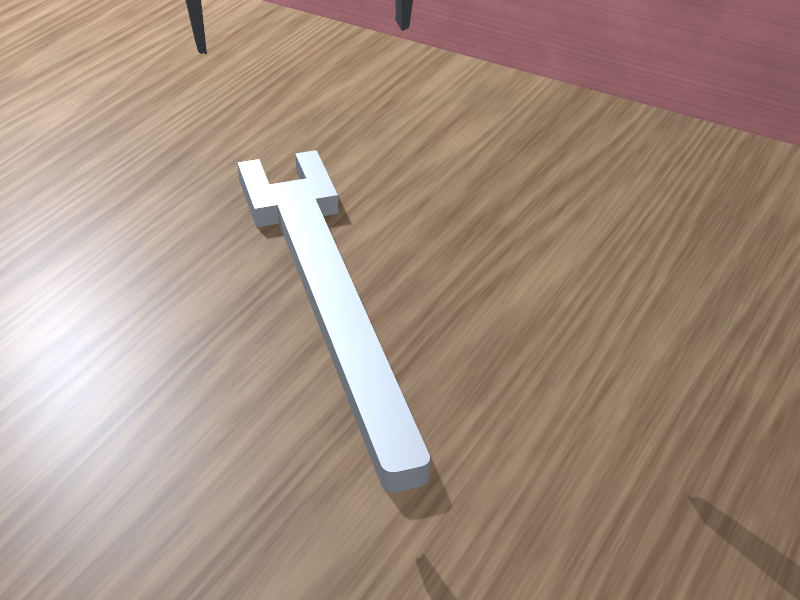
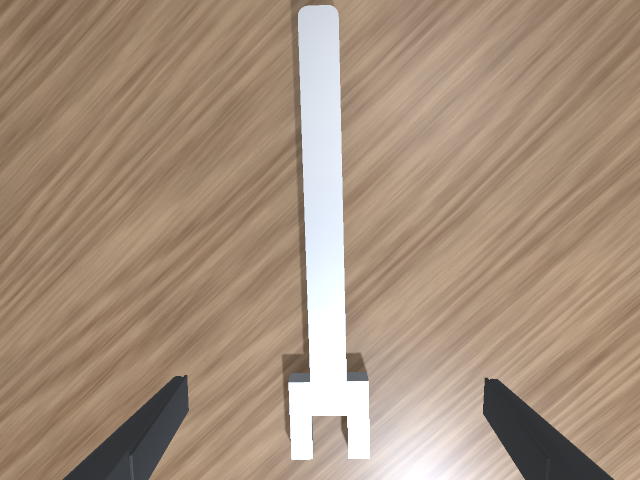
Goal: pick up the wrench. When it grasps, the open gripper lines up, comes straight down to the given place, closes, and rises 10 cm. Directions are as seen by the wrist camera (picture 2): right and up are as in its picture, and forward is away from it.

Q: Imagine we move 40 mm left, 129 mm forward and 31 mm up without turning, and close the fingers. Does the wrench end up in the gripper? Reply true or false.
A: false
